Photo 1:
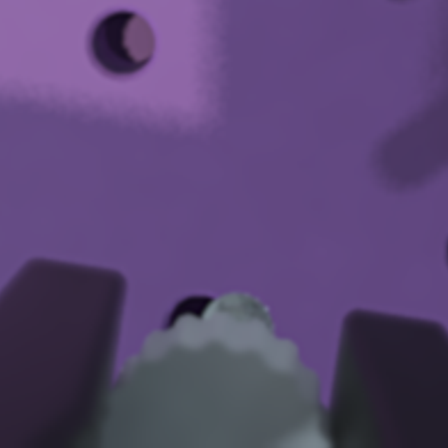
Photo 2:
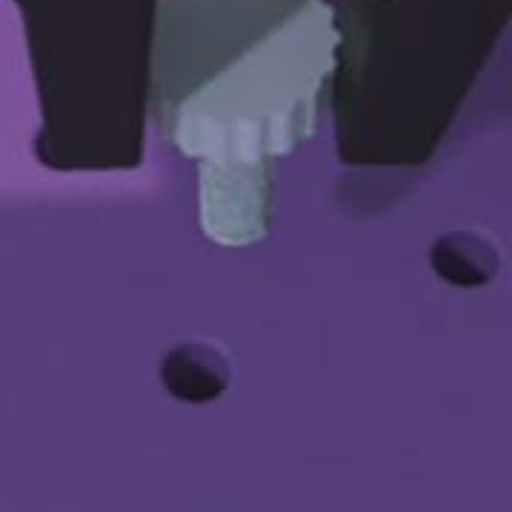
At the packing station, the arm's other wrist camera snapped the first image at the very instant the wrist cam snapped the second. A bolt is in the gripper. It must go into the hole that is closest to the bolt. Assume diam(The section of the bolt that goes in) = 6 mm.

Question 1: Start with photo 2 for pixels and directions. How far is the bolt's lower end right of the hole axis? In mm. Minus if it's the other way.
1.4

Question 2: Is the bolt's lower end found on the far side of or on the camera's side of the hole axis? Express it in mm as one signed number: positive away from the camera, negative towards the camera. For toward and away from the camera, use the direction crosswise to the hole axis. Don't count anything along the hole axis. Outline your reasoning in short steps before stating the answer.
Photo 2: tip at (235, 217), hole at (196, 369)
Photo 1: tip at (237, 328), hole at (199, 329)
Let g be the gap along the axis, d the offset away from photo 2's camera, and s the offset to the right in photo 2
s ≈ 1.4 mm
In photo 2 it looks 13.2 mm out along the axis: 0.47 g + 0.88 d - 0.01 s = 13.2
In photo 1 it looks -0.3 mm out along the axis: 0.33 g - 0.91 d + 0.26 s = -0.3
Solving: g = 15.9 mm, d = 6.5 mm
Answer: 6.5

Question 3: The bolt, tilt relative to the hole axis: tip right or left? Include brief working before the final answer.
Tip at (235, 217)
20 mm back along its center line: (237, 70)
If it were straight, that would be at (260, 68)
The difference has a component of 22.4 px left
At about 13.72 px/mm, that's 22.4 / 13.72 = 1.6 mm
Its back end leans asin(1.6 / 20) = 5° that way, so its tip points right
Answer: right
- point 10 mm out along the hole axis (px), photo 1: (196, 371)
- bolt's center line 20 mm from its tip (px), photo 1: (215, 438)
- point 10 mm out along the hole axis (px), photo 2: (204, 315)
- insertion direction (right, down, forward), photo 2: [0.06, 0.42, 0.90]
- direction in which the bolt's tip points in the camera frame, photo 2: [0.14, 0.42, 0.90]
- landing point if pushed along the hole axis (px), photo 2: (220, 310)
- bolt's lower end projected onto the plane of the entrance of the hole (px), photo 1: (235, 269)

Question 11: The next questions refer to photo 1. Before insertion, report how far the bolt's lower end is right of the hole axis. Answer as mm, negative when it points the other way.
3.4

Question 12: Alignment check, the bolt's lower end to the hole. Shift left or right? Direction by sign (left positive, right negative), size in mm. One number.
3.4

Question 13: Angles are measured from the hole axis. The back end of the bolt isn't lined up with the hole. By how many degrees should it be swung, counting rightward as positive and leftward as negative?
+5°
